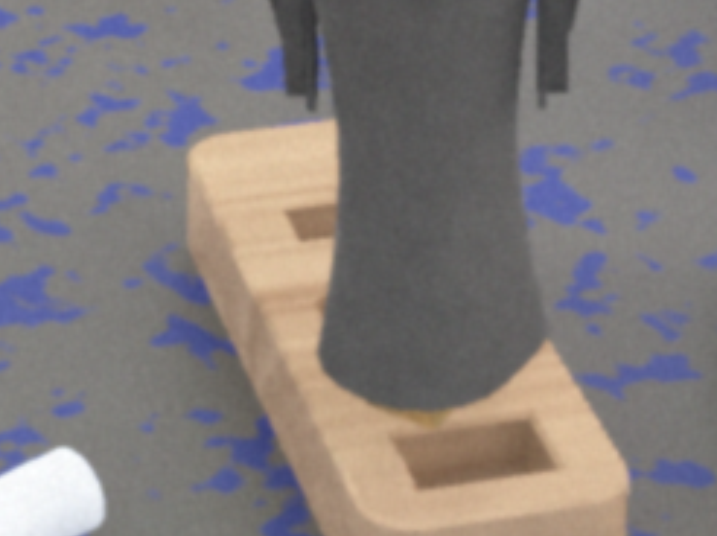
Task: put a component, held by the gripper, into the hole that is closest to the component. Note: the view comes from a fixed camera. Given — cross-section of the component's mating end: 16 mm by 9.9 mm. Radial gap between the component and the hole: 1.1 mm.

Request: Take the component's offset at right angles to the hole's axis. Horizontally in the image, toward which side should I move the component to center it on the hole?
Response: The right.
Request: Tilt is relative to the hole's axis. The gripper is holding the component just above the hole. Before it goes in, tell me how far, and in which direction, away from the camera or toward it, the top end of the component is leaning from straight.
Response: 4 degrees, toward the camera
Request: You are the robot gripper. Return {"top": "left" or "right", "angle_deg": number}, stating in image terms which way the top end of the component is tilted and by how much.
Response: {"top": "left", "angle_deg": 3}
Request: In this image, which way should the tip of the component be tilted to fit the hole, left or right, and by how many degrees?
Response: Left, 3 degrees
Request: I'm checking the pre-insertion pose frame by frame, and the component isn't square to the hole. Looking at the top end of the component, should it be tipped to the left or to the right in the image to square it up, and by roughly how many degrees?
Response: To the right, about 3°
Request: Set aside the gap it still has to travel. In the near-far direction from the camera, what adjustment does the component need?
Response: Move it farther from the camera.
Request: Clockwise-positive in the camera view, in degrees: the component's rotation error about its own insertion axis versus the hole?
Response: -41°
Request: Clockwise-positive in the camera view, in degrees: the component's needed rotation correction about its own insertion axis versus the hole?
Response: 41°
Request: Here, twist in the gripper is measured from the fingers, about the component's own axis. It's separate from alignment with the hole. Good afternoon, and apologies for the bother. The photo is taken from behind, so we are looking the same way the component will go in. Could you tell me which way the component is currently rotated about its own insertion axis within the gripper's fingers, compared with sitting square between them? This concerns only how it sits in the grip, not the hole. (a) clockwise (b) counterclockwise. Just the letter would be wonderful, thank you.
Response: a
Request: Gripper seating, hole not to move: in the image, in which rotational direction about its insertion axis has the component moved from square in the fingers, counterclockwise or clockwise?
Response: Clockwise
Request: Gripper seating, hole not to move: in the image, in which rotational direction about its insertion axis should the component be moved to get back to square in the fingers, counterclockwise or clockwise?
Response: Counterclockwise
